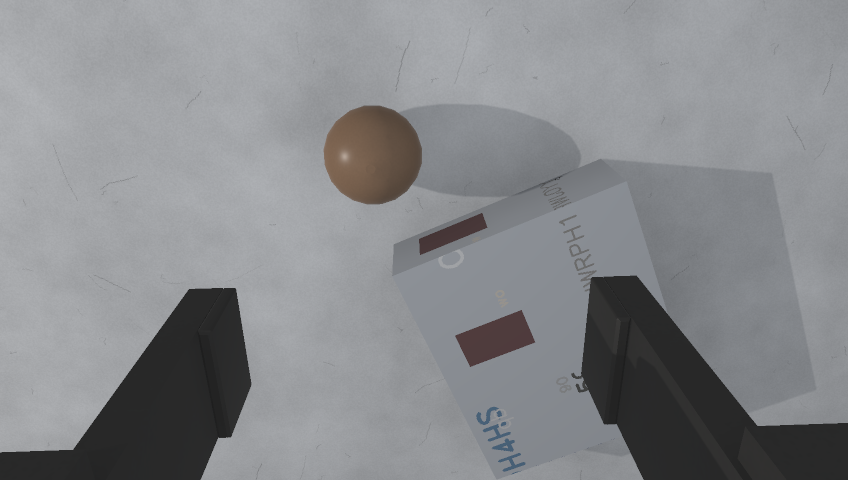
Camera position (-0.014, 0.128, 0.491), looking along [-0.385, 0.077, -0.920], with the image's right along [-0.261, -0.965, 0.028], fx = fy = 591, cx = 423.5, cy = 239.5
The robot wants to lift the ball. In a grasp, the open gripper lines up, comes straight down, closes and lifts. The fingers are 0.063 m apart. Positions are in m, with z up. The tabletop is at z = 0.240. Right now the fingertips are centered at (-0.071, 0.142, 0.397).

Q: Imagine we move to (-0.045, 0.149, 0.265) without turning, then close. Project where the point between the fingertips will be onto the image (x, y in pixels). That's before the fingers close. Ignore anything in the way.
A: (373, 92)

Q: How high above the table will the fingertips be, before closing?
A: 0.025 m

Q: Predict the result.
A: A finger catches its edge, and pushes it aside.
